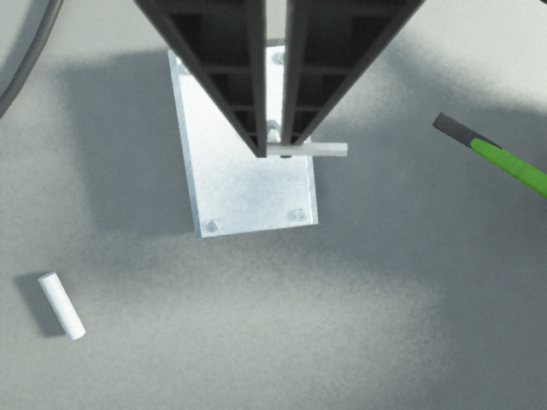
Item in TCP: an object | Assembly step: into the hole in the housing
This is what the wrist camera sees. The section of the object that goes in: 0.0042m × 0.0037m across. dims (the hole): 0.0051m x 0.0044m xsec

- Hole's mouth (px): (270, 130)
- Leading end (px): (273, 133)
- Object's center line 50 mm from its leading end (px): (273, 145)
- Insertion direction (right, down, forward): [-0.07, -0.22, 0.97]
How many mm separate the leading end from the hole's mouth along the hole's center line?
Can't tell exactly from nearly end-on: probably 0 to 22 mm. A look from the side would help.
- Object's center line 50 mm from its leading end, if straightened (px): (283, 147)
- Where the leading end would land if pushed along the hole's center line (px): (270, 131)
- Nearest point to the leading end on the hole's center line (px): (273, 133)
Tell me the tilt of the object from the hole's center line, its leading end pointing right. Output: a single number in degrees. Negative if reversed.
4
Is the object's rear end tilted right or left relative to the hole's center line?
Left
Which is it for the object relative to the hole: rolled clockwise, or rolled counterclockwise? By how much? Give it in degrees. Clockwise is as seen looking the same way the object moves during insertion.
Clockwise, 7°
